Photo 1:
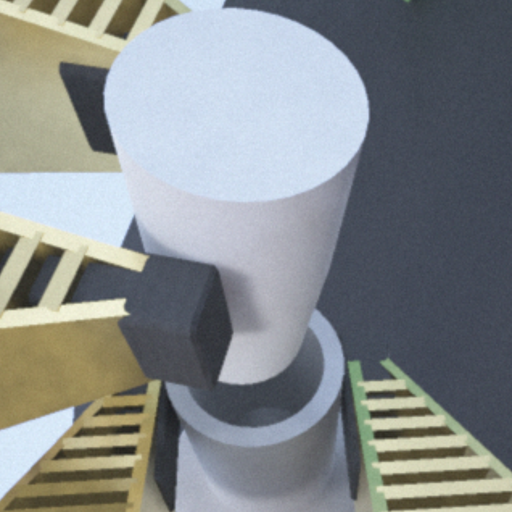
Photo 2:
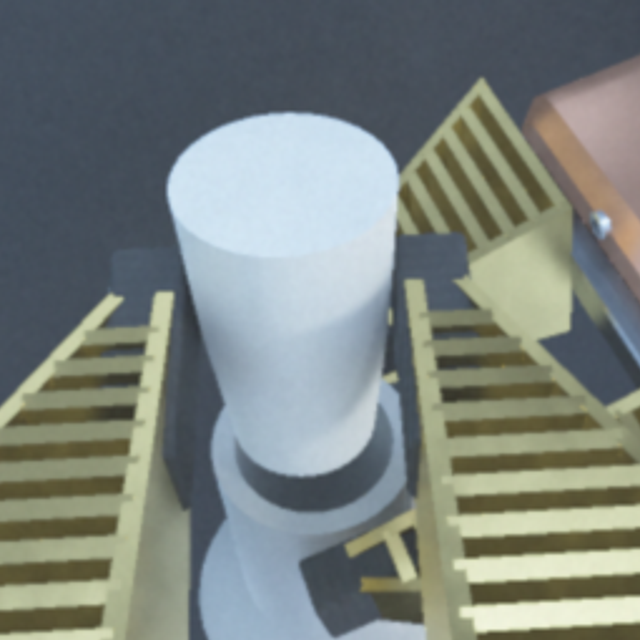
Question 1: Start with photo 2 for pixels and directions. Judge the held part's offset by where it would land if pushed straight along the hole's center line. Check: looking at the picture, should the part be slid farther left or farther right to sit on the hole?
Farther right
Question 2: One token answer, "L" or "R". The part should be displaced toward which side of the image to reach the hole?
R
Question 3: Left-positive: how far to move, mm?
-1.0 mm
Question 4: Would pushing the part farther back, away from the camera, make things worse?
No
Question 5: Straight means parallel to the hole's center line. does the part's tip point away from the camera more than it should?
no
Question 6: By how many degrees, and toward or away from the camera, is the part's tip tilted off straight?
5.9 degrees, toward the camera.
